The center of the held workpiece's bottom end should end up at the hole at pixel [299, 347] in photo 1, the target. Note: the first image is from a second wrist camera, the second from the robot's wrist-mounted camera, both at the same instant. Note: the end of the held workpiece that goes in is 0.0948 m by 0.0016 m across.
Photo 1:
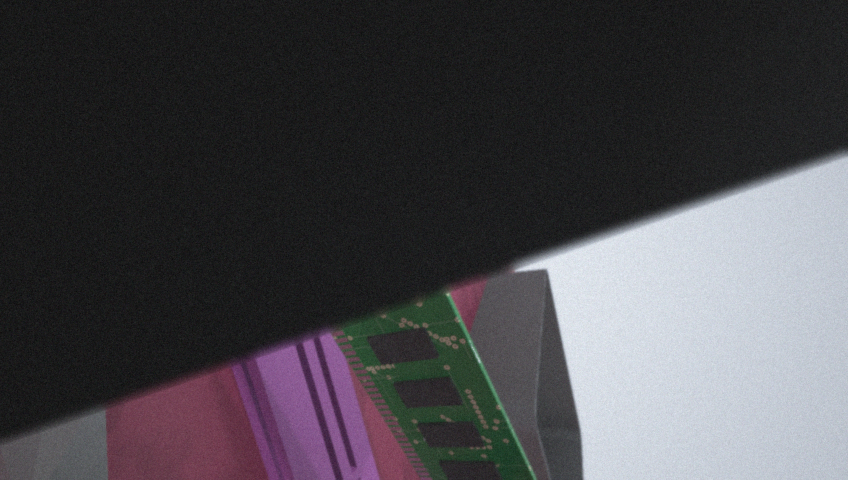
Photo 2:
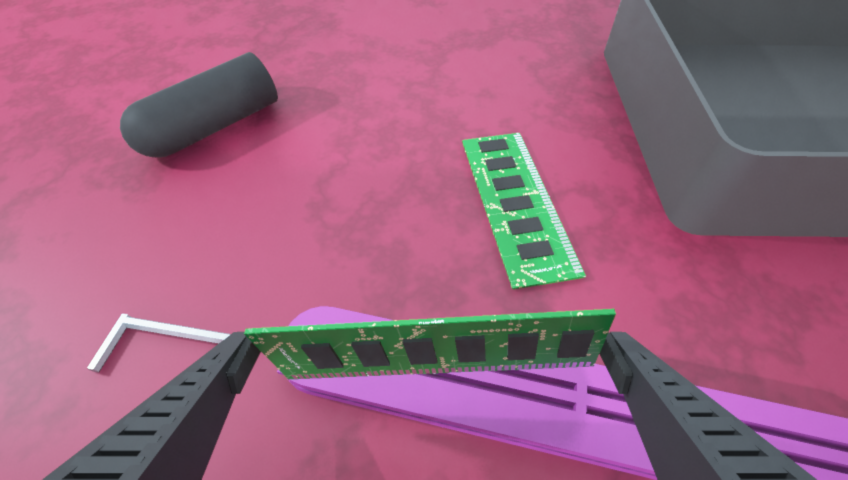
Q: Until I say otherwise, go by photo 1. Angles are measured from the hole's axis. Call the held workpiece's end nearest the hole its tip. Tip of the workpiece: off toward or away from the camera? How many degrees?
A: Away, 3°
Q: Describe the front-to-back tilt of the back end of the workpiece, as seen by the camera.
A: Leaning toward the camera
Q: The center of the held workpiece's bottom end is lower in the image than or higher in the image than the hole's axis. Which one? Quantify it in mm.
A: 3 mm lower
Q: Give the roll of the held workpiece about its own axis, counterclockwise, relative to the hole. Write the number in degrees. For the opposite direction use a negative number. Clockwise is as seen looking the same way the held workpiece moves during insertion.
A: 13
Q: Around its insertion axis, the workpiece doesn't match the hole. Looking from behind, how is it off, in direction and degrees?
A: Counter-clockwise by 13°
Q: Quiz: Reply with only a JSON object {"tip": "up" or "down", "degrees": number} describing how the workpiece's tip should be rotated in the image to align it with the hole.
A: {"tip": "up", "degrees": 6}
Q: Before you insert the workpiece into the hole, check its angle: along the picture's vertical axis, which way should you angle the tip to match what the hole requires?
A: Up
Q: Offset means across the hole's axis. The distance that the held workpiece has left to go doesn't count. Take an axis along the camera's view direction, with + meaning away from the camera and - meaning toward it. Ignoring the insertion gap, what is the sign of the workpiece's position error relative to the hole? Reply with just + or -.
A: -
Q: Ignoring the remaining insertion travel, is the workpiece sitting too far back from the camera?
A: No.
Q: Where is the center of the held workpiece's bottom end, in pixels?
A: x=349, y=359
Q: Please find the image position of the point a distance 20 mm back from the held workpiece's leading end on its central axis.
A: x=418, y=350
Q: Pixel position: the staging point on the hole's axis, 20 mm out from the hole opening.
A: x=356, y=346
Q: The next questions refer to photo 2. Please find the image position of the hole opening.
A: x=439, y=375
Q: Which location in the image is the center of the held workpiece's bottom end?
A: x=436, y=371
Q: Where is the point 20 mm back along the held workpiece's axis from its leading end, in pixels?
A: x=428, y=343
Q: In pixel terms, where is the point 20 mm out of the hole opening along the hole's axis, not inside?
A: x=440, y=353
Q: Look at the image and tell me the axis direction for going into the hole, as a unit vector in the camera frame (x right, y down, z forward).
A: [0.00, 0.60, 0.80]
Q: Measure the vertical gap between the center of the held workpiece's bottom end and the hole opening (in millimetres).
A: 22
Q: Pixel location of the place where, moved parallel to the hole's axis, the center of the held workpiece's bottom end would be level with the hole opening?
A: x=435, y=393
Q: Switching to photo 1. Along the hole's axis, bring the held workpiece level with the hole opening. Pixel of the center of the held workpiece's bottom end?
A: x=283, y=359
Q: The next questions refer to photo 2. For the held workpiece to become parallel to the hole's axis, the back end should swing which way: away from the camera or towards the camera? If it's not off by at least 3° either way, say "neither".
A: neither
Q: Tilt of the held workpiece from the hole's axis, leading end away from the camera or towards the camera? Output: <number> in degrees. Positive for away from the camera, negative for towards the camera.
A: -1
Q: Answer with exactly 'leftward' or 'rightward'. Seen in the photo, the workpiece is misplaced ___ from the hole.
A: leftward
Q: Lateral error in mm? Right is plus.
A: -1 mm
